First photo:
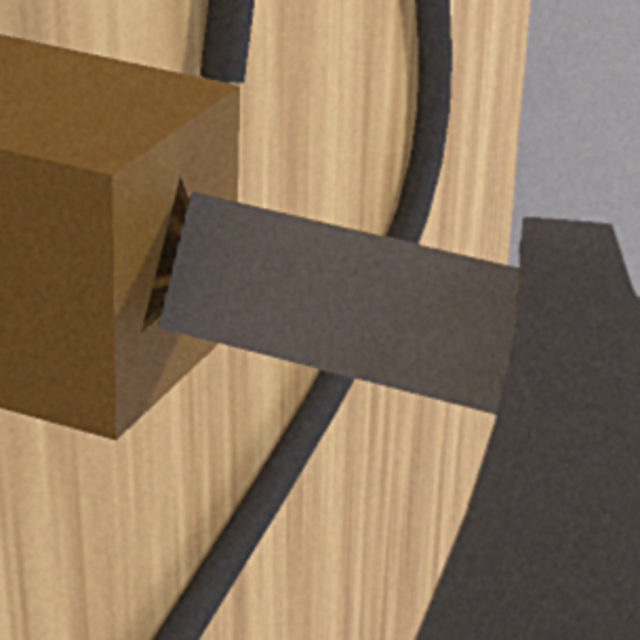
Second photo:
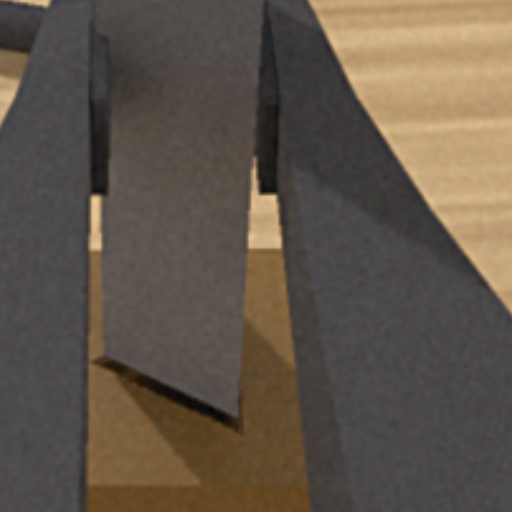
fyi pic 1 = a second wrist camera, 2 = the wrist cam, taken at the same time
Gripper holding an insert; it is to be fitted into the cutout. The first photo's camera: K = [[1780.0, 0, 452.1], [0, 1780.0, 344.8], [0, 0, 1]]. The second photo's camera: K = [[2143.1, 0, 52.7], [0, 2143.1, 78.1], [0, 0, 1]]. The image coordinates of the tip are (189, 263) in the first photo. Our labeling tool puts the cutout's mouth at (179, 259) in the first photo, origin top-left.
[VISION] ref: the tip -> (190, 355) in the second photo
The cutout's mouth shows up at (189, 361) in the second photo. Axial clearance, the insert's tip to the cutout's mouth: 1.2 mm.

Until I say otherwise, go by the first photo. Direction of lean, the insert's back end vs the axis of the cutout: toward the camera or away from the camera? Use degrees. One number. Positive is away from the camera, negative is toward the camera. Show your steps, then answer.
Tip at (189, 263)
30 mm back along its center line: (465, 331)
If it were straight, that would be at (465, 331)
The difference has a component of 0.0 px away from the camera
At about 2.71 px/mm, that's 0.0 / 2.71 = 0.0 mm
Its back end leans asin(0.0 / 30) = 0° that way
Final answer: 0
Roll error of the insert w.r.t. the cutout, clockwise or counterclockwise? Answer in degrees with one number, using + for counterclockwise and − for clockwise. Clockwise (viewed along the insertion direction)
0
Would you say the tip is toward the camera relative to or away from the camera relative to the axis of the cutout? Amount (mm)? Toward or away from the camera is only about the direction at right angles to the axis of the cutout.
0.0 mm
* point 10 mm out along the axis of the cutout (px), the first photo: (268, 281)
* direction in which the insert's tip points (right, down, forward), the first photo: [-0.93, -0.23, 0.27]
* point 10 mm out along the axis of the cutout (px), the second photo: (191, 298)
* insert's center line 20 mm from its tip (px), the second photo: (194, 221)
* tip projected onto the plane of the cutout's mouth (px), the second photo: (190, 362)
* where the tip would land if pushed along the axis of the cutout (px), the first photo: (179, 260)
